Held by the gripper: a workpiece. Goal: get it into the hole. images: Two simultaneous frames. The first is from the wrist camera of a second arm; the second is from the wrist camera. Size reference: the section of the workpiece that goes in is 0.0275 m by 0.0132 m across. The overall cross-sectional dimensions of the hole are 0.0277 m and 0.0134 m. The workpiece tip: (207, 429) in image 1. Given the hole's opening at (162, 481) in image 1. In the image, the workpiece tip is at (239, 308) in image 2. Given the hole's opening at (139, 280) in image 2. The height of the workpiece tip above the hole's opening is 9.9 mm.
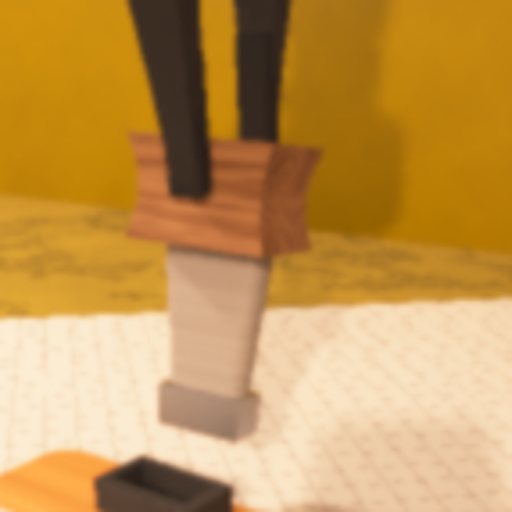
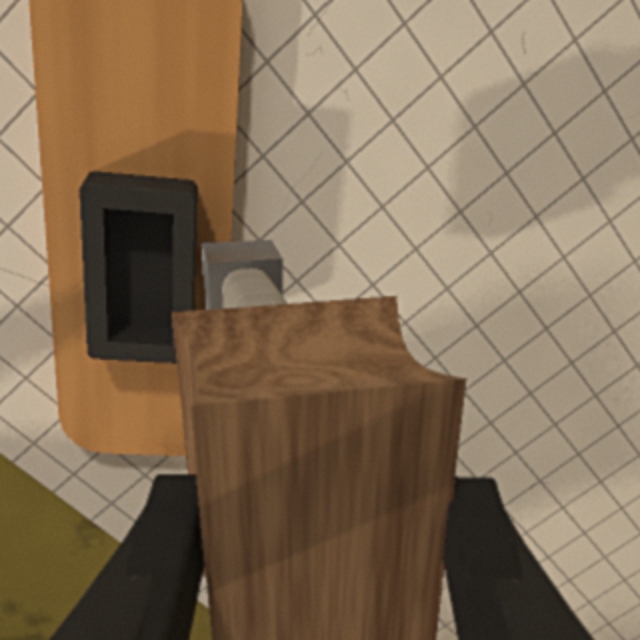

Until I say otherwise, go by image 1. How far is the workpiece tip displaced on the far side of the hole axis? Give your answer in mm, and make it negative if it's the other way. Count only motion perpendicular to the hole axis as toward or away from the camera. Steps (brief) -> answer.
Image 1: tip at (207, 429), hole at (162, 481)
Image 2: tip at (239, 308), hole at (139, 280)
Let g be the gap along the axis, d the offset away from image 1's camera, and s the offset to the right in image 1
s ≈ 13.3 mm
In image 1 it looks 15.3 mm out along the axis: 0.9 g + 0.44 d - 0.01 s = 15.3
In image 2 it looks -0.3 mm out along the axis: 0.34 g - 0.75 d + 0.57 s = -0.3
Solving: g = 9.8 mm, d = 15.0 mm
Answer: 15.0
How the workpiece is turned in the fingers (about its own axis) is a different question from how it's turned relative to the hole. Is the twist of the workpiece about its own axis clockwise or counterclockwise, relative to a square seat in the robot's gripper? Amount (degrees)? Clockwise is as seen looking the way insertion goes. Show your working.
Across its tip, its midline runs from (170, 419) to (245, 438)
Square in the fingers, that would run from (170, 419) to (245, 438)
So it's rolled about 0°
Answer: 0°
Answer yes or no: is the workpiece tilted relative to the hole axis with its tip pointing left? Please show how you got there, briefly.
Tip at (207, 429)
50 mm back along its center line: (219, 252)
If it were straight, that would be at (206, 255)
The difference has a component of 13.6 px right
At about 3.69 px/mm, that's 13.6 / 3.69 = 3.7 mm
Its back end leans asin(3.7 / 50) = 4° that way, so its tip points left
Answer: Yes
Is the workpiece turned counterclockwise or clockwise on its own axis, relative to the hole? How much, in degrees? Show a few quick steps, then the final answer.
Across its tip, its midline runs from (170, 419) to (245, 438)
Matched to the hole, that would run from (173, 418) to (242, 439)
So it's rolled about 6° counterclockwise
Answer: 6° counterclockwise
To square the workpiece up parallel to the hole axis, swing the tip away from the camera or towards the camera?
Away
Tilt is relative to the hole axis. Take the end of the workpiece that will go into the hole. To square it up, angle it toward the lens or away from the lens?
Away from the lens
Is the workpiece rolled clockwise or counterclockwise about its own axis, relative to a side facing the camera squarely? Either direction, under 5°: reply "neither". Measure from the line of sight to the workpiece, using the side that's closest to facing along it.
Clockwise
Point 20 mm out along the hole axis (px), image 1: (160, 416)
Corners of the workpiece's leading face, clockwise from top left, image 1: (159, 424), (181, 415), (255, 433), (234, 443)
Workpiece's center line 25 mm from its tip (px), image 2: (259, 362)
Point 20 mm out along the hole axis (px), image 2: (130, 317)
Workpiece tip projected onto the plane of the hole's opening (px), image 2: (238, 291)
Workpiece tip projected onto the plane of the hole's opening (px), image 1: (207, 459)
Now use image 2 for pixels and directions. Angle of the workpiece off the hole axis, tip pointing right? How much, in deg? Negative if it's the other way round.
-7
